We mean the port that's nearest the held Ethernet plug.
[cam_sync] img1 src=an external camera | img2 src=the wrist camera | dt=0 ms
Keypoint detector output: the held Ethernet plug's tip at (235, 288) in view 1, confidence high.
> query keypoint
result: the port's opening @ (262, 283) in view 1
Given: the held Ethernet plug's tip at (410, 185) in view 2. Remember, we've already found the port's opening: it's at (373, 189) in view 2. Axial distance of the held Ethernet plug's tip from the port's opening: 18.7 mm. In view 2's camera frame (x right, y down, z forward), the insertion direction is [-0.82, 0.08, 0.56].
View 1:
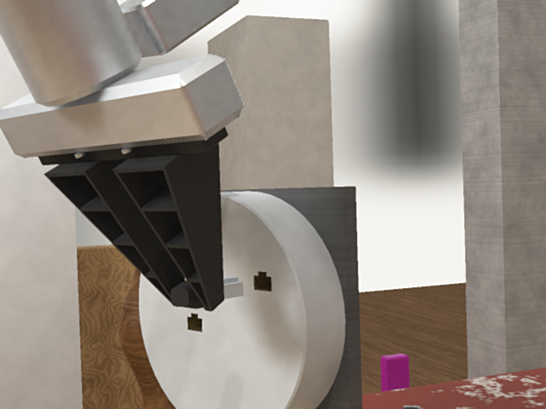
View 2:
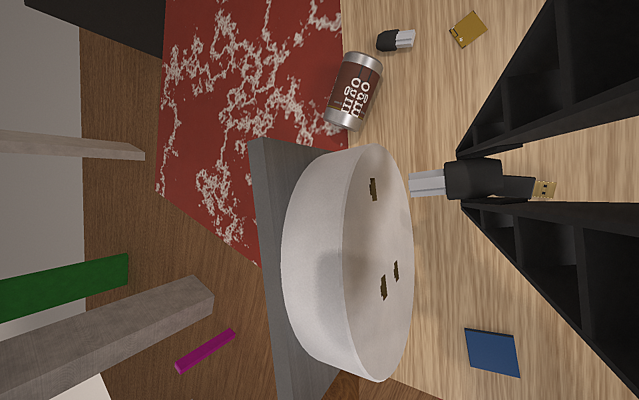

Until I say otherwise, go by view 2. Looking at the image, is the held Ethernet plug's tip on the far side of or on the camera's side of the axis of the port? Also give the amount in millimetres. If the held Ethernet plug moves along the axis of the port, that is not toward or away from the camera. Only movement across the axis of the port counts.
0 mm

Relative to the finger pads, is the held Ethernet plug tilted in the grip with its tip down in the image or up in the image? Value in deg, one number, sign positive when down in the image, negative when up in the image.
0

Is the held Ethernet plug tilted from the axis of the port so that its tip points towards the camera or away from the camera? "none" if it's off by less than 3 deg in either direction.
none

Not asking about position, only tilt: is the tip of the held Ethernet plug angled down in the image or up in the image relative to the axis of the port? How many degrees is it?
0 deg
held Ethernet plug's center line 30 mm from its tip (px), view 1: (187, 295)
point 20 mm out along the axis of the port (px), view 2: (413, 184)
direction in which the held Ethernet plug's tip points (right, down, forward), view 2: [-0.82, 0.08, 0.56]
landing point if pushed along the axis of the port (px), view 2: (373, 189)
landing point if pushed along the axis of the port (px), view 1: (262, 283)
